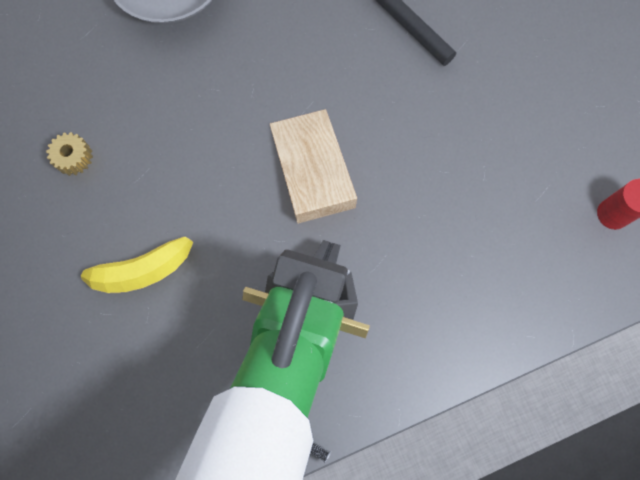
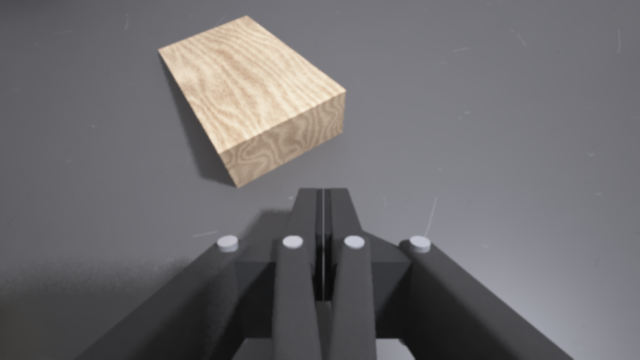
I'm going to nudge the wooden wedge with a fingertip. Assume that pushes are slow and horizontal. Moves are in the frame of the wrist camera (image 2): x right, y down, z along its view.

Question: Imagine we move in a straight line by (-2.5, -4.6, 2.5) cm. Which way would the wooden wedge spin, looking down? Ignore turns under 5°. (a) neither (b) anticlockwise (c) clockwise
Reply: a
